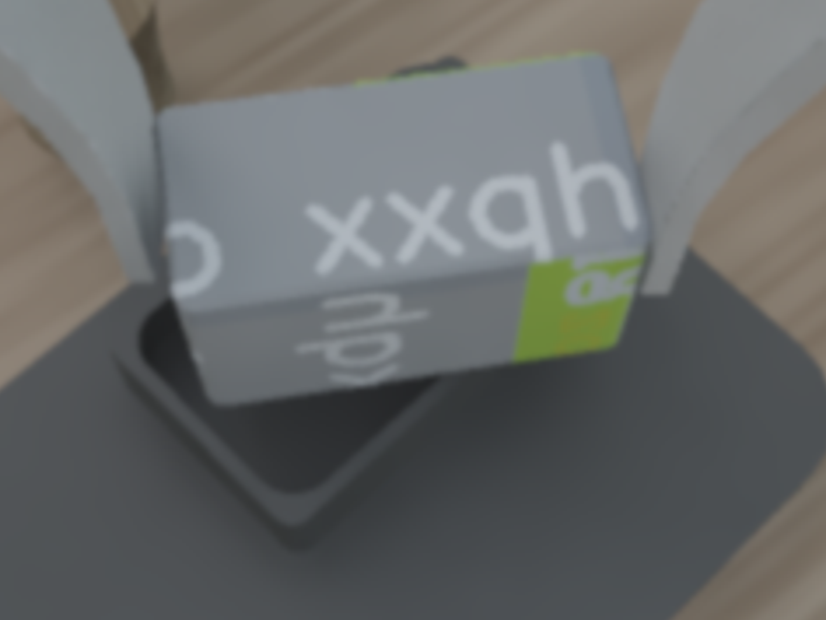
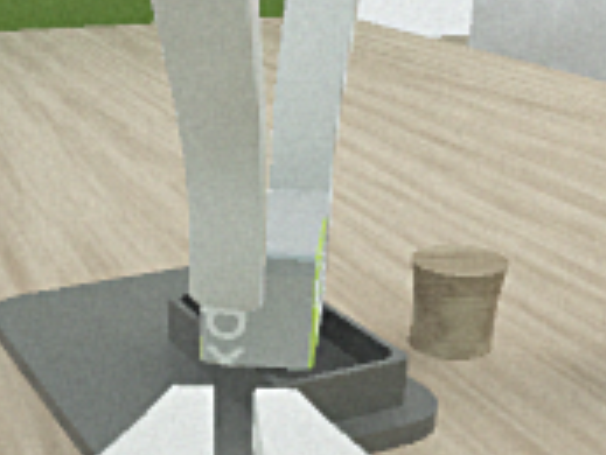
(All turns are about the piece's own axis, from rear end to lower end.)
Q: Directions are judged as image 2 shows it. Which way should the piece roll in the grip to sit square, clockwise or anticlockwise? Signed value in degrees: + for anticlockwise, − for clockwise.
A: -10.9
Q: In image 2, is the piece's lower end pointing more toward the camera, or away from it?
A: away
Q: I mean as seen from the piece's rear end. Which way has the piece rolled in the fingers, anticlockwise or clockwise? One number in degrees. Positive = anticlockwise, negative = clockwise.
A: 10.9
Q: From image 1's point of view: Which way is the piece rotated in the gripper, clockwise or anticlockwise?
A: anticlockwise
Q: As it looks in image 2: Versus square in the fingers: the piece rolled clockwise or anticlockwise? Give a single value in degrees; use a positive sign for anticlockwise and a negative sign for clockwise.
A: 10.9
